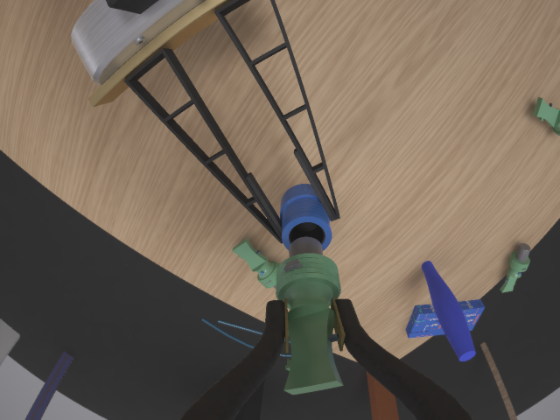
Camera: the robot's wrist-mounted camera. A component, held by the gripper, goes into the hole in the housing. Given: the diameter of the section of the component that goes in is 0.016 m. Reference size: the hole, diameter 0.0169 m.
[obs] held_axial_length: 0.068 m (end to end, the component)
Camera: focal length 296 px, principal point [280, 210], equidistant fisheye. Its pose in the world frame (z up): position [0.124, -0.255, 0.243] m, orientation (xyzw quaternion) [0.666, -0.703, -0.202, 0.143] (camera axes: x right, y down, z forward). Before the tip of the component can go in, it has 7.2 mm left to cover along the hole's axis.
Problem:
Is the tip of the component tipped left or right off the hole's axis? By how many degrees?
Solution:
0 degrees
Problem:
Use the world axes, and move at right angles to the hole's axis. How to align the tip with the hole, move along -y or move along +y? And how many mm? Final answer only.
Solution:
-y, 1.0 mm
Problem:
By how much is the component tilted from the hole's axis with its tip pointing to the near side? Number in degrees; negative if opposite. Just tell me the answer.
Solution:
6
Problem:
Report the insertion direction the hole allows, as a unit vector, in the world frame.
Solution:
[0.07, 0.03, -1.00]
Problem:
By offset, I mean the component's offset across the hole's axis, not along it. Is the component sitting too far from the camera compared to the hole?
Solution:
Yes
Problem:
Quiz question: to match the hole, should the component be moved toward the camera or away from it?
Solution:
Toward it
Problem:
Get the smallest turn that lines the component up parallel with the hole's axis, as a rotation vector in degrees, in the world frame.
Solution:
[0, 6, 0]
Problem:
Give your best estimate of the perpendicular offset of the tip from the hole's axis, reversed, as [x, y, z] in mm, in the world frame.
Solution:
[1.1, -1.0, 0.0]
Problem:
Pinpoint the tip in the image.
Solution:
[305, 248]
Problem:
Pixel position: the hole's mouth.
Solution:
[307, 237]
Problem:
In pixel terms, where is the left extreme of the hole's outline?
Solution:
[290, 238]
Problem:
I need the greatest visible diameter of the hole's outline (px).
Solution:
34 px
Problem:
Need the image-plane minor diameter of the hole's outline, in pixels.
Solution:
27 px
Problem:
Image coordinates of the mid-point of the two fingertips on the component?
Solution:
[309, 305]
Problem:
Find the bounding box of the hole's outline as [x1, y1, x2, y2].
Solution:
[290, 223, 323, 250]
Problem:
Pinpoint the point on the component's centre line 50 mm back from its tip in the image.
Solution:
[311, 342]
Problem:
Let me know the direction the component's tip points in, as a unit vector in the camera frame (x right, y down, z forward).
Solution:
[0.01, -0.62, 0.79]
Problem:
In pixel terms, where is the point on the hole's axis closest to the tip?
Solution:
[307, 246]
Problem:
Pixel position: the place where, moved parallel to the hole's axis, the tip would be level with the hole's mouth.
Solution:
[305, 239]
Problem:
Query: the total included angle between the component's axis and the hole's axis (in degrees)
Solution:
6 degrees
